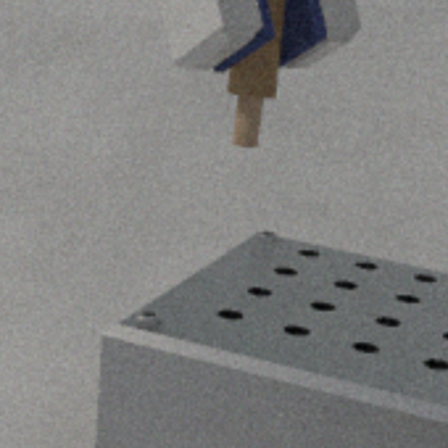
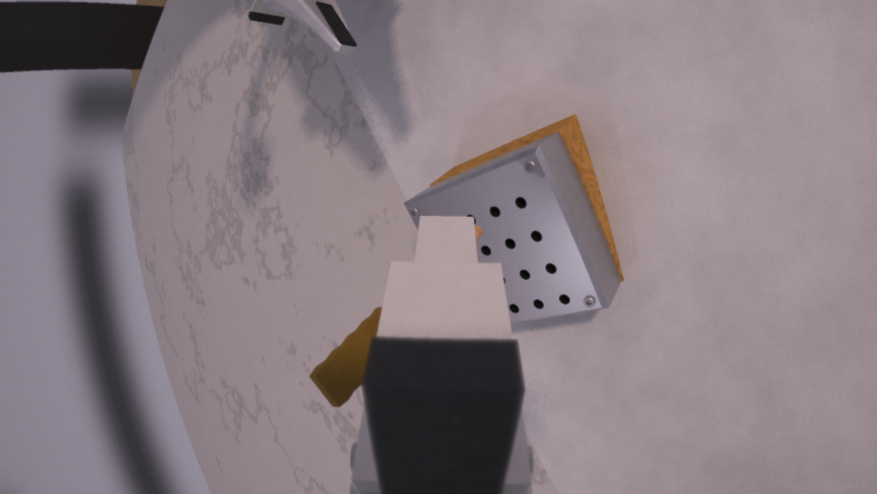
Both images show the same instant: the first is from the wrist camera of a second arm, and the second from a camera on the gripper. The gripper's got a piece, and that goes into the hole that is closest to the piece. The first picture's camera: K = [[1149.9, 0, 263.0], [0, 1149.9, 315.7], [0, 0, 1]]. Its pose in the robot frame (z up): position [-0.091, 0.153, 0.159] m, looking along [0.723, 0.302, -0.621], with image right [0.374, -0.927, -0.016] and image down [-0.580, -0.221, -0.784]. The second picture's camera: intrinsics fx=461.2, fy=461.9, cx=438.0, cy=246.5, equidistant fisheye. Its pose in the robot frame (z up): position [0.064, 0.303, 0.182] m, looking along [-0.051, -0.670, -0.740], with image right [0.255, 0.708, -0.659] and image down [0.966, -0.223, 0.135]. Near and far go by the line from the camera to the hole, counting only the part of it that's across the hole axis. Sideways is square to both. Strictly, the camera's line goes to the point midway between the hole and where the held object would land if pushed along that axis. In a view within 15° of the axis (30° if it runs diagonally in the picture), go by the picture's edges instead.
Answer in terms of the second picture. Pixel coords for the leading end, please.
[477, 230]
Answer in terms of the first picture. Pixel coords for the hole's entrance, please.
[230, 314]
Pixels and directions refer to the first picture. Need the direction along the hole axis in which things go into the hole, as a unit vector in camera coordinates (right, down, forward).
[-0.10, 0.93, 0.36]
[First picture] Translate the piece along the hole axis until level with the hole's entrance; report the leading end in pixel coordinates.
[227, 320]
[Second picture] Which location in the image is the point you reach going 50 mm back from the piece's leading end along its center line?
[382, 330]
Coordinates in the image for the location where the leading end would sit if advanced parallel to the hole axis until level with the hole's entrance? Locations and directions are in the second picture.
[516, 197]
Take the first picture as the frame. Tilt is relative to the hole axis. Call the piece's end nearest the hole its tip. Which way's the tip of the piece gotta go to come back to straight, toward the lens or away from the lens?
Away
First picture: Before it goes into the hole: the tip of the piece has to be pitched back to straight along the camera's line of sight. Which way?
Away from the lens
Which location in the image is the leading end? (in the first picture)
[244, 145]
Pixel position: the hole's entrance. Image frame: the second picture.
[521, 202]
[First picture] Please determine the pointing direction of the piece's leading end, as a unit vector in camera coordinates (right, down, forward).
[-0.13, 0.95, 0.29]
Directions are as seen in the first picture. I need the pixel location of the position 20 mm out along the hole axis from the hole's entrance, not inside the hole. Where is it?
[241, 201]
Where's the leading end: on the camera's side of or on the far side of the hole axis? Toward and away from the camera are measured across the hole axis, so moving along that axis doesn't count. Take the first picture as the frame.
camera's side
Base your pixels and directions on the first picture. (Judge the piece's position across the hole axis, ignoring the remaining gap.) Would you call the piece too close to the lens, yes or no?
Yes
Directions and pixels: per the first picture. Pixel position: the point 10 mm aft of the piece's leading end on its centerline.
[252, 82]
